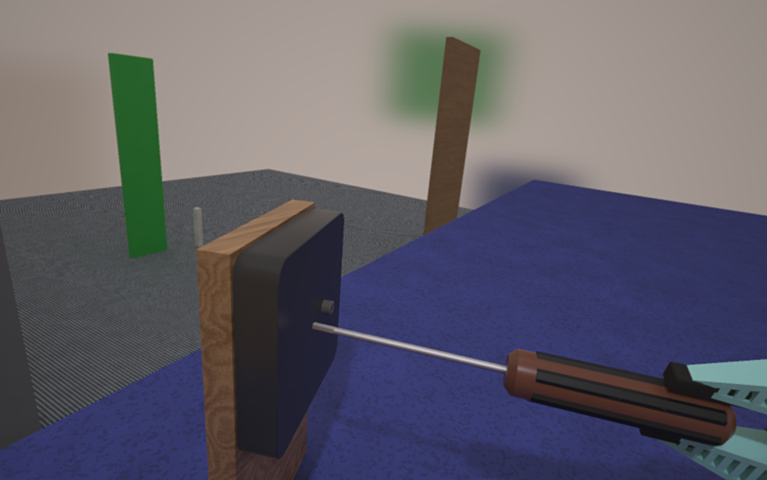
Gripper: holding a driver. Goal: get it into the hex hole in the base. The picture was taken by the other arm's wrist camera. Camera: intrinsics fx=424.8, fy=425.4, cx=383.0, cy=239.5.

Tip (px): [313, 325]
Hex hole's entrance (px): [332, 308]
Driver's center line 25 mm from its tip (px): [367, 338]
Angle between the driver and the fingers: 0 deg
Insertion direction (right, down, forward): [-0.98, -0.13, 0.15]
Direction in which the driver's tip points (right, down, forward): [-0.96, -0.17, 0.20]
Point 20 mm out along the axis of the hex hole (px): [369, 314]
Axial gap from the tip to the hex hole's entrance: 1.3 mm
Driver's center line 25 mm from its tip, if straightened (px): [368, 335]
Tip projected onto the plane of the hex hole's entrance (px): [310, 325]
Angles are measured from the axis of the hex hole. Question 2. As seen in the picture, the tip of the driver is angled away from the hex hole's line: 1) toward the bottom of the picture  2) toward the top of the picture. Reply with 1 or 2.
2
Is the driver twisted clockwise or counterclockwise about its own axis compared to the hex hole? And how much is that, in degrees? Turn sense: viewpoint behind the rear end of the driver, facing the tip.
Unclear from this view: probably between 35 deg clockwise and 28 deg counterclockwise. I'd look again from closer, or from another side.
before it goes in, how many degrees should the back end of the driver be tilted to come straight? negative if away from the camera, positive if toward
-3°
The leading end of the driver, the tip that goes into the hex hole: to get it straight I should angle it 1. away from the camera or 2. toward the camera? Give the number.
2
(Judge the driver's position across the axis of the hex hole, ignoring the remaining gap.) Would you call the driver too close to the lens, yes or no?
Yes
